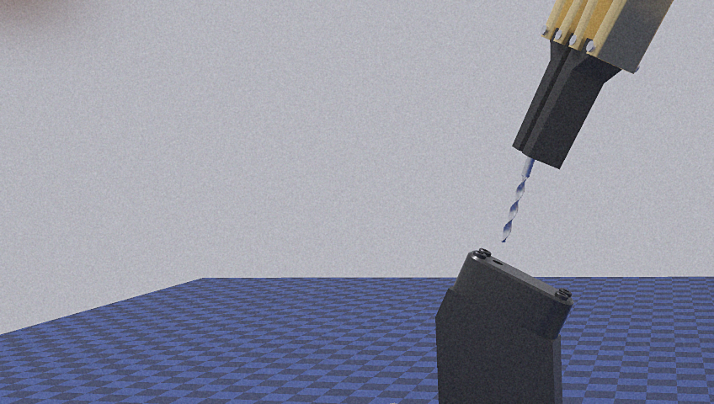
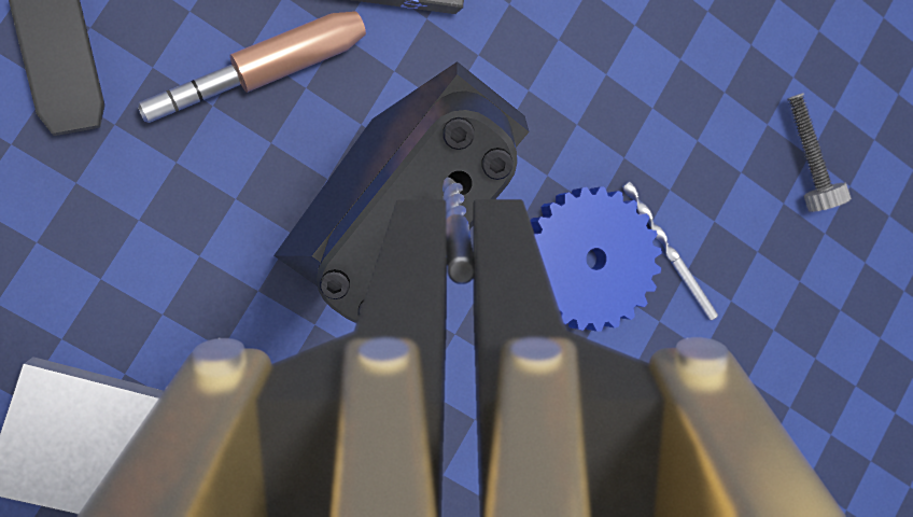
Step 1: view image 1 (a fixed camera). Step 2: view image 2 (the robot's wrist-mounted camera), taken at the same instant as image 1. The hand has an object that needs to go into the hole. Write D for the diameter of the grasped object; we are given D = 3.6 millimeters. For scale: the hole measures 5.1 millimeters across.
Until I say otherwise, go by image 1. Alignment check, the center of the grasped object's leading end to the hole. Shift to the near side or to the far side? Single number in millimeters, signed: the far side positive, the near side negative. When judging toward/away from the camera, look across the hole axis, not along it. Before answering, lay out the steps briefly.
Image 1: leading end at (503, 241), hole at (497, 262)
Image 2: leading end at (452, 185), hole at (458, 183)
Let g be the gap along the axis, d the offset away from image 1's camera, and s the offset to the right in image 1
s ≈ -1.8 mm
In image 1 it looks 9.3 mm out along the axis: 0.98 g + 0.2 d = 9.3
In image 2 it looks -1.2 mm across the axis (right is positive): 0.87 d - 0.49 s = -1.2
Solving: g = 10.0 mm, d = -2.4 mm
Final answer: 2.4
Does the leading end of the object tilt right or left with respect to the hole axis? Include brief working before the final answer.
Leading end at (503, 241)
30 mm back along its center line: (524, 177)
If it were straight, that would be at (531, 180)
The difference has a component of 7.4 px left
At about 2.33 px/mm, that's 7.4 / 2.33 = 3.2 mm
Its tail end leans asin(3.2 / 30) = 6° that way, so its leading end points right
Final answer: right
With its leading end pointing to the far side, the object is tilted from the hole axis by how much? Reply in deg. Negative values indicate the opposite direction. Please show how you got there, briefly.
If it were straight, the object would be seen about 80° from end-on
It's seen about 78° from end-on
Its tail end leans 80 - 78 = 2° to the near side, so its leading end points to the far side
Final answer: 2
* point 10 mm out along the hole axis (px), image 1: (507, 242)
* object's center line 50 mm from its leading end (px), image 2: (460, 259)
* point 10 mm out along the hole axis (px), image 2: (459, 199)
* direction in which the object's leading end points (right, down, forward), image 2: [-0.03, -0.27, 0.96]
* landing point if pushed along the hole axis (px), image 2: (452, 169)
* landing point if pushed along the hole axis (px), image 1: (493, 262)
